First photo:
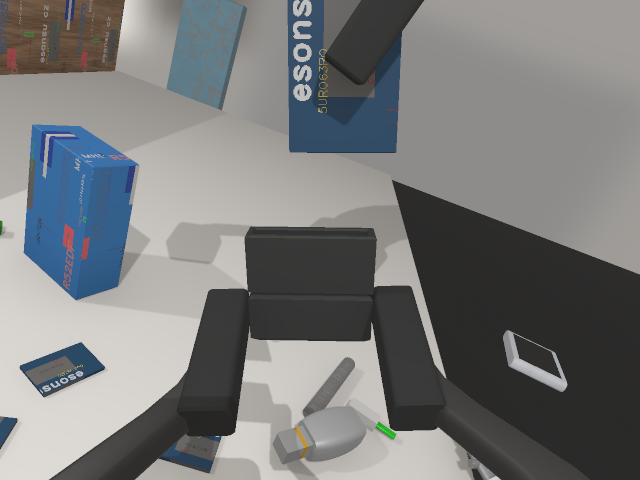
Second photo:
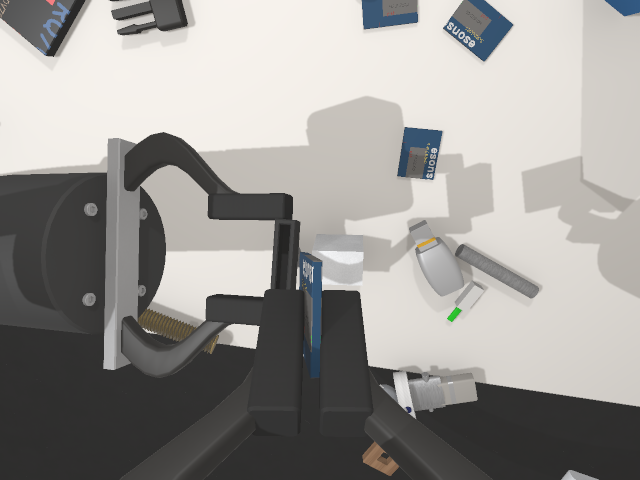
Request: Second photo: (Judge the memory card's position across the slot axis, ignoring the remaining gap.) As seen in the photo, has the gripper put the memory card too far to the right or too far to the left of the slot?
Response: It has put it too far to the right.
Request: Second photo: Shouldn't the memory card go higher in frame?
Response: Yes
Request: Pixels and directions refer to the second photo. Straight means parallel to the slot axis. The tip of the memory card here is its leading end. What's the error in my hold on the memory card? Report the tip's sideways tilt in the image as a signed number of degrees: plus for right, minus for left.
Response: -8°
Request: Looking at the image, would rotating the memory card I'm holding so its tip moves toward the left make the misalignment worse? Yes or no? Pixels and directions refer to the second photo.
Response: Yes
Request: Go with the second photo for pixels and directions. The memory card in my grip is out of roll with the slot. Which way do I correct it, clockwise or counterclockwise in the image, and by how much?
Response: Clockwise, by 3°.
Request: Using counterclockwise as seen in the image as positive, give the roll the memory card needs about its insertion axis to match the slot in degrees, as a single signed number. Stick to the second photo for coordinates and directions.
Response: -3
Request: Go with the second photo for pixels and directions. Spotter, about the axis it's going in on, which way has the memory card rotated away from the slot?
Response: Counterclockwise
